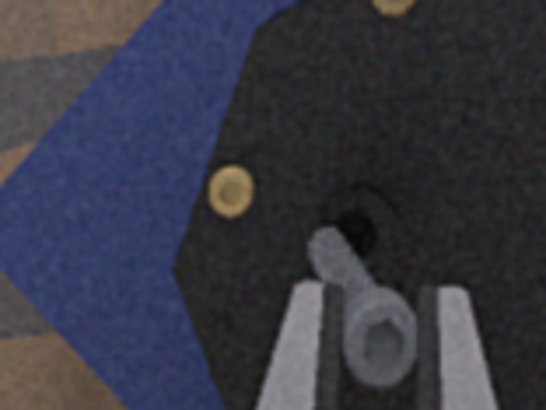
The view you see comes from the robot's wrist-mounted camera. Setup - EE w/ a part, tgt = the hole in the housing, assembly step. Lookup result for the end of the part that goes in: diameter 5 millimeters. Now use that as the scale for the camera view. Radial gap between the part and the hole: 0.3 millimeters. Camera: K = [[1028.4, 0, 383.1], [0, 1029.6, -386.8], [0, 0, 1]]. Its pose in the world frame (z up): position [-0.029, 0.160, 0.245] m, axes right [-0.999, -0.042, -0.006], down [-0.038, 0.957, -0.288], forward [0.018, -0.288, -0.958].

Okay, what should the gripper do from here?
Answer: Tilt the part's tail end 11.6° left and 2.8° toward the bottom of the picture, pivoting on its tip. Shift the part 4.0 mm right and 0.9 mm toward the top of the picture. Then guide it straight in.

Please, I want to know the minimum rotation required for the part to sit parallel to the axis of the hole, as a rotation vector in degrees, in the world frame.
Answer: [-3, 11, 0]

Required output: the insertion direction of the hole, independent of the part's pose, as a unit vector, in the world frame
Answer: [0.00, 0.00, -1.00]

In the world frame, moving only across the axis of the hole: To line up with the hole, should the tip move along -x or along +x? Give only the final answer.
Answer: -x

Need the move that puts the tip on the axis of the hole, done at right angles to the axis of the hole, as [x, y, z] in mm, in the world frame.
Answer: [-4.0, -1.0, 0.0]

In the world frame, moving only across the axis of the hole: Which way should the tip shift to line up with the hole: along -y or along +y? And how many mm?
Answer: 1.0 mm -y
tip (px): x=326, y=249
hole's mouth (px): x=357, y=238
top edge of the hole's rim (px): x=357, y=215
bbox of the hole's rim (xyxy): [336, 215, 377, 261]
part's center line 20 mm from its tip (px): x=351, y=290
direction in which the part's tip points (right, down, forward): [-0.20, 0.33, 0.92]
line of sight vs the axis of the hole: 14.6°
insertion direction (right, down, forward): [0.01, 0.29, 0.96]

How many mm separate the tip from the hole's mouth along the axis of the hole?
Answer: Hard to tell from nearly end-on: roughly 0 to 14 mm. A look from the side would help.
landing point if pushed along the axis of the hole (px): x=327, y=245
